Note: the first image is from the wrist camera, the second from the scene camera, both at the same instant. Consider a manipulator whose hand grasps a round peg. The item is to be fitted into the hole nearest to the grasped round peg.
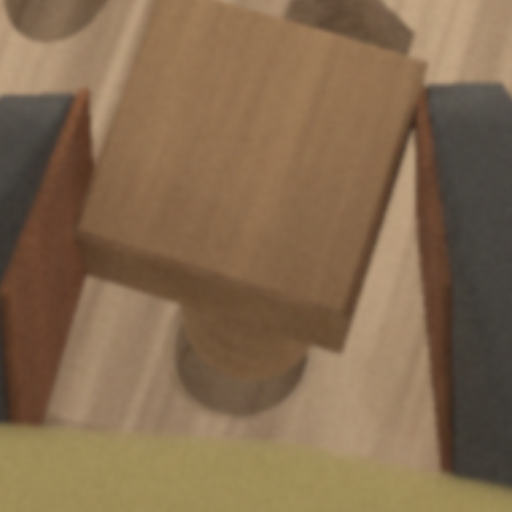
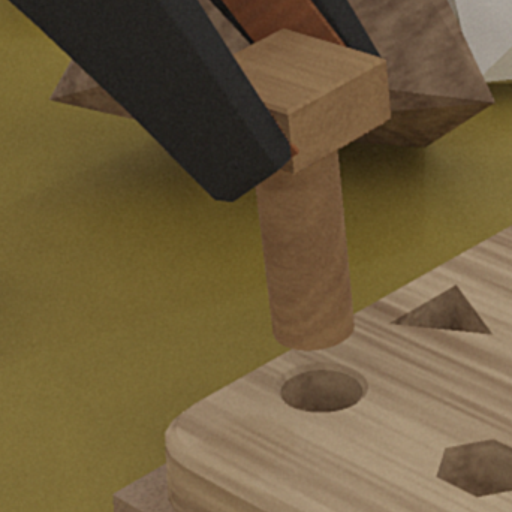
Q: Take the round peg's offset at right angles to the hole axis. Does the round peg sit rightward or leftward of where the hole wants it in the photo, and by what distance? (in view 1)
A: Rightward, 2 mm
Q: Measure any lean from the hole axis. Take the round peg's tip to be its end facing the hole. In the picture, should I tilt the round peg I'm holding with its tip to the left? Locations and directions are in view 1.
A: No
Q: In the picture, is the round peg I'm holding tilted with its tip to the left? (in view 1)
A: Yes
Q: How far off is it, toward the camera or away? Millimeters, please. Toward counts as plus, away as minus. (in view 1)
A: +1 mm
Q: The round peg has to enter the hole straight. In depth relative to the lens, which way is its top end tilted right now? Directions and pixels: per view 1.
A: Toward the lens
